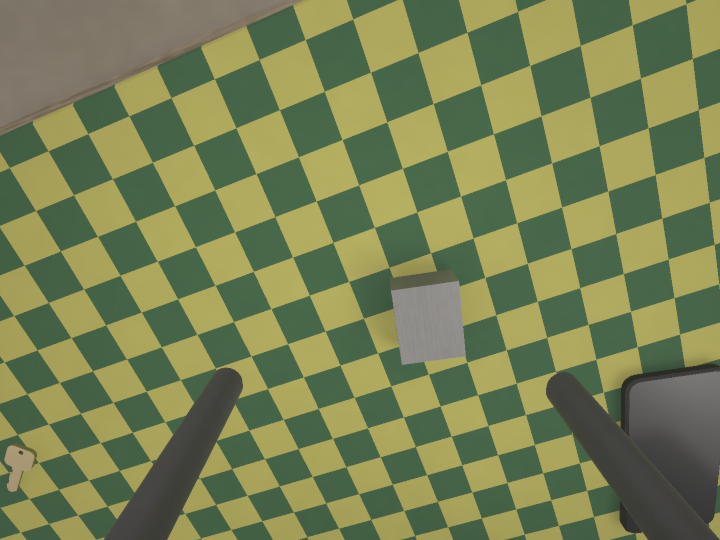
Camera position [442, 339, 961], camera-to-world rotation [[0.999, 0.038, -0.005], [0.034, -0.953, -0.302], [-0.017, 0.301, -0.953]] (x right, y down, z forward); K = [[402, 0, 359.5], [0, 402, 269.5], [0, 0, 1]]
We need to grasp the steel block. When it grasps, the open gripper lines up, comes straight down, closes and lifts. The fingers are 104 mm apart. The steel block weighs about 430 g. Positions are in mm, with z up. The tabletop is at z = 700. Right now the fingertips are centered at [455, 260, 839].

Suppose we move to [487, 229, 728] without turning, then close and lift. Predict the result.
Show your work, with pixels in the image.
Open fingertips: [348, 325] and [513, 327]
Their height above the table: 28 mm
Way in: clear.
Between the pads: nothing. They close 4 mm short of it.
Answer: The fingers miss it, and close on air.
